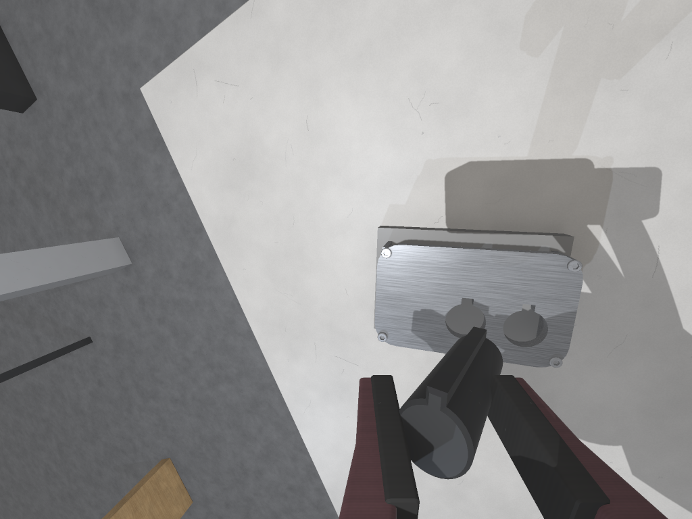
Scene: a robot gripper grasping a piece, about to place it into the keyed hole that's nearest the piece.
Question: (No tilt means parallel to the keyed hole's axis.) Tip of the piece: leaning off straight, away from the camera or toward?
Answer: Away

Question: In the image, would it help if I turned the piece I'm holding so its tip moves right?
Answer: No
